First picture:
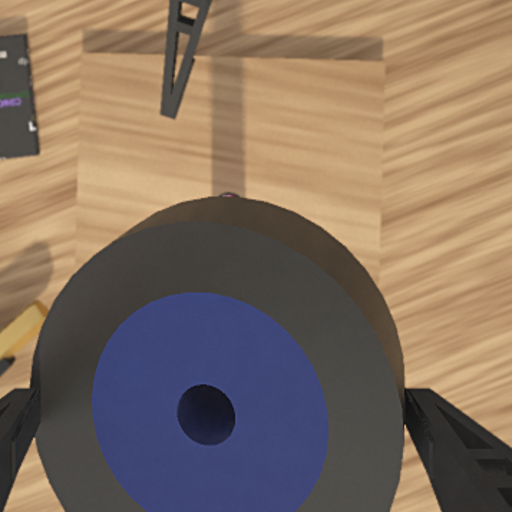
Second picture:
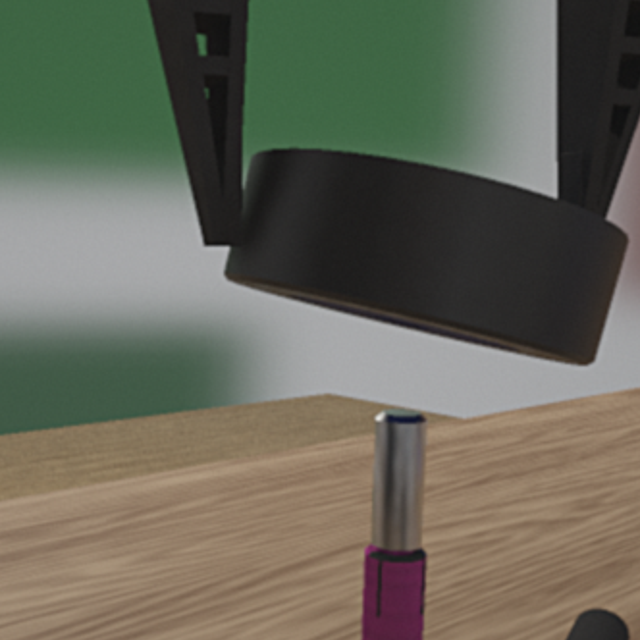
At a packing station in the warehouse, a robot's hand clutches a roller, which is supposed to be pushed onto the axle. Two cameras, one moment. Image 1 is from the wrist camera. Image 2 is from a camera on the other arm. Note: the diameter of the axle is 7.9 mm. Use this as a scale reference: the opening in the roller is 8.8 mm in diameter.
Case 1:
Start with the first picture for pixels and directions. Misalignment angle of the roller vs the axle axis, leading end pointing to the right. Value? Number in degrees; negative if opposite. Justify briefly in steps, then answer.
Leading end at [233, 362]
10 mm back along its center line: [219, 389]
If it were straight, that would be at [234, 391]
The difference has a component of 15.3 px to the left
At about 6.48 px/mm, that's 15.3 / 6.48 = 2.4 mm
Its rear end leans asin(2.4 / 10) = 14° that way, so its leading end points to the right
Final answer: 14

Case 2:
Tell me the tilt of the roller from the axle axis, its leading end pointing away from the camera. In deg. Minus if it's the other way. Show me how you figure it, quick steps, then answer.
Leading end at [233, 362]
10 mm back along its center line: [219, 389]
If it were straight, that would be at [234, 391]
The difference has a component of 0.8 px nearer to the camera
At about 6.48 px/mm, that's 0.8 / 6.48 = 0.1 mm
Its rear end leans asin(0.1 / 10) = 1° that way, so its leading end points further from the camera
Final answer: 1

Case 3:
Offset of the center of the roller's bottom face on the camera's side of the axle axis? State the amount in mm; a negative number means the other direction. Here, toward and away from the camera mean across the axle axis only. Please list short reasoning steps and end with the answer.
The first picture: leading end at [233, 362], axle at [232, 323]
The second picture: leading end at [401, 322], axle at [401, 412]
Let g be the gap along the axis, d the offset away from the first picture's camera, and s the offset to the right in the first picture
s ≈ -0.1 mm
In the first picture it looks 6.1 mm out along the axis: 0.36 g + 0.93 d = 6.1
In the second picture it looks 13.5 mm out along the axis: 0.98 g + 0.15 d - 0.09 s = 13.5
Solving: g = 13.6 mm, d = 1.3 mm
Final answer: -1.3

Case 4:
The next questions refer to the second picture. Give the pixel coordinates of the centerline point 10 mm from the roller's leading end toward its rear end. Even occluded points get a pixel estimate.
[418, 257]

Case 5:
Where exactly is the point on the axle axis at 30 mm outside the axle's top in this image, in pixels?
[410, 210]

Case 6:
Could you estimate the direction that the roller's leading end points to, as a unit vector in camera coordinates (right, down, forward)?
[-0.24, 0.97, 0.10]

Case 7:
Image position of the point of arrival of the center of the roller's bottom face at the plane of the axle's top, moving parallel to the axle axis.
[397, 410]

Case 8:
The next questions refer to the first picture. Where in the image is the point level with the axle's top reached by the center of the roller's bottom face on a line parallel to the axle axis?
[232, 331]

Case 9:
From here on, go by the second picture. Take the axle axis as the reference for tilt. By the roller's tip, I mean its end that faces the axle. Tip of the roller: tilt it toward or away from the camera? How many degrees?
Away, 6°

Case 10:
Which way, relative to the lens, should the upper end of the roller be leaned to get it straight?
Toward the lens
